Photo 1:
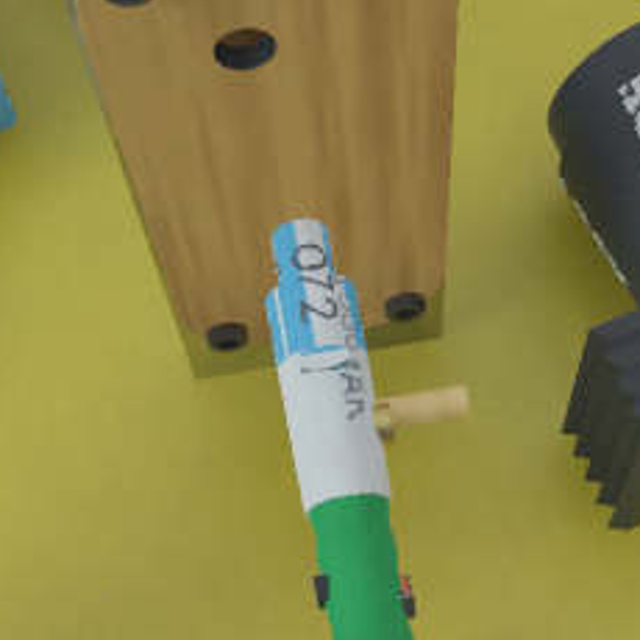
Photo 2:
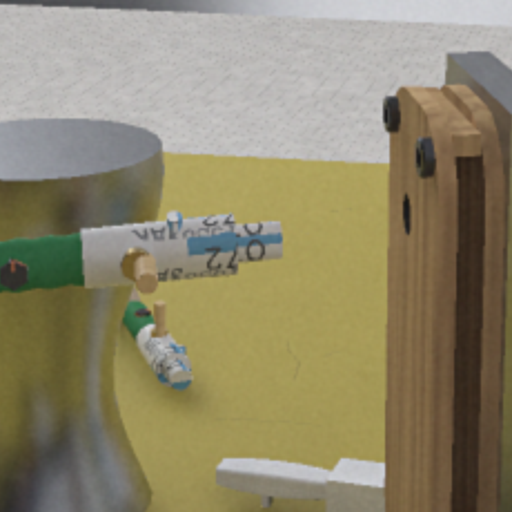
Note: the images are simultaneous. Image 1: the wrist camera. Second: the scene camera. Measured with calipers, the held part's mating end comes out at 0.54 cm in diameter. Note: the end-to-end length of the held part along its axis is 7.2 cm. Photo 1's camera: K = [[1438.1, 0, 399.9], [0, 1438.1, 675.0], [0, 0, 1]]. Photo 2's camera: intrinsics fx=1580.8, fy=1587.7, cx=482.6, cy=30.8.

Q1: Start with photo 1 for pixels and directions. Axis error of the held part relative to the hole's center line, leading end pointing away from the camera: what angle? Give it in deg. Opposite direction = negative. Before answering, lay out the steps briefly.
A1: If it were straight, the held part would be seen about 60° from end-on
It's seen about 63° from end-on
Its rear end leans 63 - 60 = 3° further from the camera, so its leading end points nearer to the camera
Answer: -3
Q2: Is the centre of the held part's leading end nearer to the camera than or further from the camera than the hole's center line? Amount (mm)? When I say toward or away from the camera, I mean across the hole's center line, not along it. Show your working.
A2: Photo 1: leading end at [299, 232], hole at [245, 49]
Photo 2: leading end at [280, 239], hole at [407, 214]
Let g be the gap along the axis, d the offset away from photo 1's camera, and s the offset to the right in photo 1
s ≈ 2.0 mm
In photo 1 it looks 16.3 mm out along the axis: 0.8 g + 0.6 d = 16.3
In photo 2 it looks 2.6 mm across the axis (down is positive): 0.95 d + 0.3 s = 2.6
Solving: g = 18.8 mm, d = 2.1 mm
Answer: 2.1 mm further
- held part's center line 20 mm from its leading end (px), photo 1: [335, 432]
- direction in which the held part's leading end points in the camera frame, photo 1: [-0.18, -0.97, 0.17]
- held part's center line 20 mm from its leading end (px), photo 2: [137, 253]
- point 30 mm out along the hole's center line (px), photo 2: [199, 225]
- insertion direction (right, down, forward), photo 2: [0.97, -0.02, 0.24]
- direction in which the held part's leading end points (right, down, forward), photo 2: [0.97, -0.07, 0.23]
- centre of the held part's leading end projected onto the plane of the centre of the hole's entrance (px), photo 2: [409, 232]
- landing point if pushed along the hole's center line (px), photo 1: [268, 60]
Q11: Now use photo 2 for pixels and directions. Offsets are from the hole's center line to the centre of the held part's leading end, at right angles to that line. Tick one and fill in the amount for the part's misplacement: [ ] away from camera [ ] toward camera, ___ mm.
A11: Toward camera, 1.3 mm
